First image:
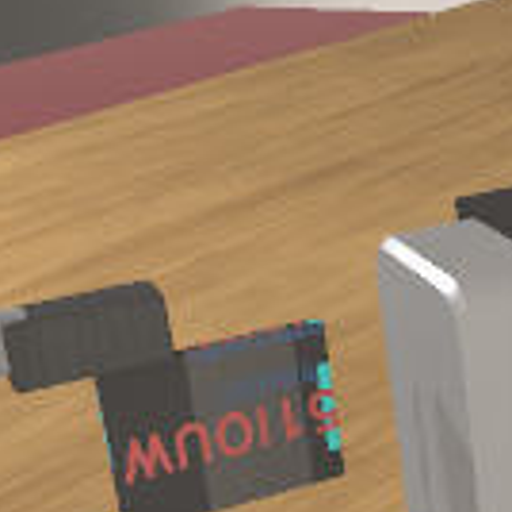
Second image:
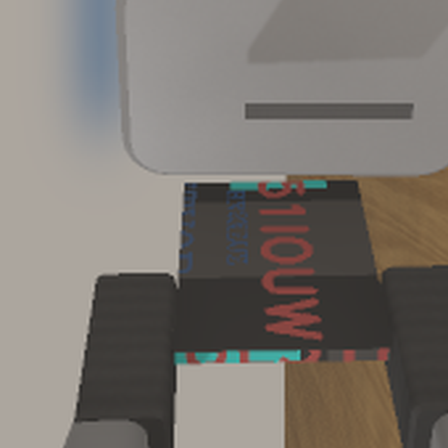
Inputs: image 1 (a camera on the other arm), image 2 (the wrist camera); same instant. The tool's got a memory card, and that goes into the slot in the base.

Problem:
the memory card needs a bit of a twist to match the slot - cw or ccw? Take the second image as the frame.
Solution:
cw
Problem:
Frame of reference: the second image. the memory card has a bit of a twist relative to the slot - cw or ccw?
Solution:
ccw
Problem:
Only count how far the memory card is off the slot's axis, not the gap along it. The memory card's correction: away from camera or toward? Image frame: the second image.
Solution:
Toward the camera.
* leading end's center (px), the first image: (332, 396)
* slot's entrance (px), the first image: (421, 447)
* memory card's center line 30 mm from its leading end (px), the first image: (124, 450)
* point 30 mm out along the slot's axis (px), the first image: (220, 502)
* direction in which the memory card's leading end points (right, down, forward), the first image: [0.85, -0.22, 0.47]
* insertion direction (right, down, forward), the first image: [0.87, -0.22, 0.43]
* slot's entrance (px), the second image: (329, 111)
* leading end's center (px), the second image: (270, 186)
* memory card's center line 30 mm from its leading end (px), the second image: (282, 343)
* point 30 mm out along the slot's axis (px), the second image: (356, 248)
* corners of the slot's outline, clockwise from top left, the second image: (245, 103), (413, 104), (411, 119), (245, 119)
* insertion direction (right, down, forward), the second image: [-0.02, -0.51, 0.86]
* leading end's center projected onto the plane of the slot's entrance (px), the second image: (267, 143)
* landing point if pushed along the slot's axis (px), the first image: (401, 379)
